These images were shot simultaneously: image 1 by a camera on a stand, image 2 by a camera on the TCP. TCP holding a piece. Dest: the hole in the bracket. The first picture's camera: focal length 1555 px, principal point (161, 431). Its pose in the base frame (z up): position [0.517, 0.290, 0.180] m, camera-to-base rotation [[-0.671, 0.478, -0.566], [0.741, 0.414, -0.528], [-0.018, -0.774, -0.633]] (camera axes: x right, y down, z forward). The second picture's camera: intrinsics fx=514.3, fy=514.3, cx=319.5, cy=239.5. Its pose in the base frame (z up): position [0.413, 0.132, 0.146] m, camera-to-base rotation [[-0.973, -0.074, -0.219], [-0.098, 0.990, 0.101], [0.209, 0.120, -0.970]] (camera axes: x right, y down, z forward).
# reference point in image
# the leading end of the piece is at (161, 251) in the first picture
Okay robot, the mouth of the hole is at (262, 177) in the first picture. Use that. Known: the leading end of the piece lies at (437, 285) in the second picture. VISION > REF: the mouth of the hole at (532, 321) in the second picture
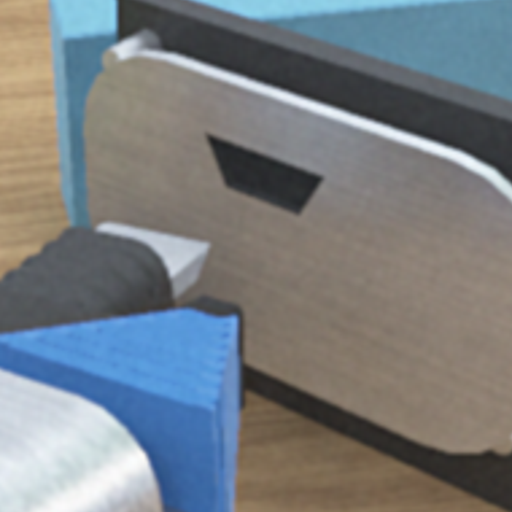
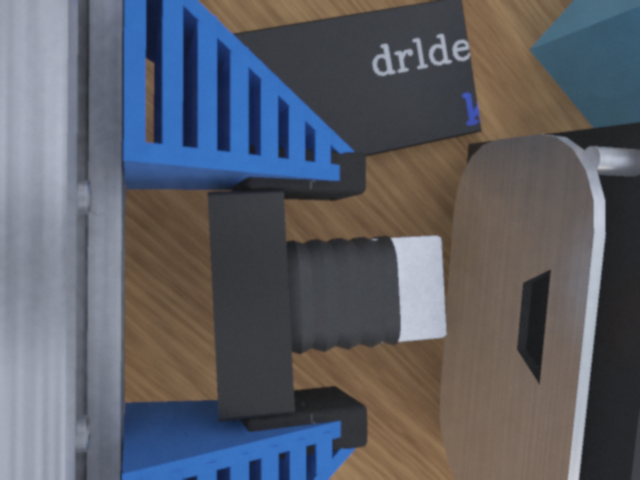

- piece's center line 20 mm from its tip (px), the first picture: (83, 313)
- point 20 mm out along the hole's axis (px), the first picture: (184, 231)
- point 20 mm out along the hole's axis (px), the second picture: (441, 323)
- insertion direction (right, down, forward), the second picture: [0.98, 0.02, 0.21]
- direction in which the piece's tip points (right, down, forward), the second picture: [0.98, -0.05, 0.20]
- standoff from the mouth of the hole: 18.2 mm
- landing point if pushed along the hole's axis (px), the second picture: (515, 285)
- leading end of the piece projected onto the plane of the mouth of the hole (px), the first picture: (231, 203)
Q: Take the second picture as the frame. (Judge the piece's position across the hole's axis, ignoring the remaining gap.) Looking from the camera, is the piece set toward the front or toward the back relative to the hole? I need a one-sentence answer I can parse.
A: It is set toward the back.
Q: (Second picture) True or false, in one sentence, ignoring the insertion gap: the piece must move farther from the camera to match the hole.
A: False, it must not move farther from the camera.
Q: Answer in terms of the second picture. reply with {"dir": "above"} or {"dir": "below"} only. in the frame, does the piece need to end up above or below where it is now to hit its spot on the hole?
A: {"dir": "below"}
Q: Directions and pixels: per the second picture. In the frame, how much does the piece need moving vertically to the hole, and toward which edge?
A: 7.6 mm, toward the bottom edge
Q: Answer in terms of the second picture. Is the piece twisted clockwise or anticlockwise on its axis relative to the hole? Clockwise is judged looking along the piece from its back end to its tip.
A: anticlockwise
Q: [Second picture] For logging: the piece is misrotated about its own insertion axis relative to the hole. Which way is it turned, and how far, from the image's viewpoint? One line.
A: counterclockwise 8 degrees
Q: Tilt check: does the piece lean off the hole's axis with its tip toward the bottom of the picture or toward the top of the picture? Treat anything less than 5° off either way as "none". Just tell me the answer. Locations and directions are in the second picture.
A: none
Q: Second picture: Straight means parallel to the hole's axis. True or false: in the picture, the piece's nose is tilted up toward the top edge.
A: True
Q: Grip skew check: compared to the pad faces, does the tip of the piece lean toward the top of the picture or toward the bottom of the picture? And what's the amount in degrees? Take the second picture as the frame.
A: up, 3°
